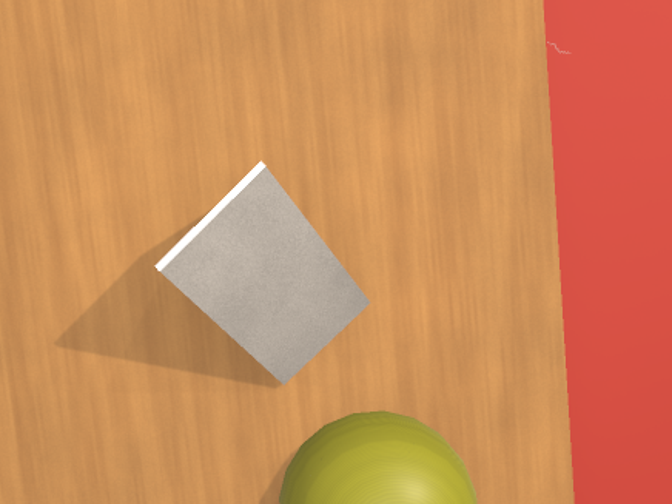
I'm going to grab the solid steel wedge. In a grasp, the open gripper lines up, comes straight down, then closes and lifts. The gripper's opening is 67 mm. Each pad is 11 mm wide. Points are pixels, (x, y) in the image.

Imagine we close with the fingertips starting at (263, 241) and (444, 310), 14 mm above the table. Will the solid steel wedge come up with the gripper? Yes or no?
No
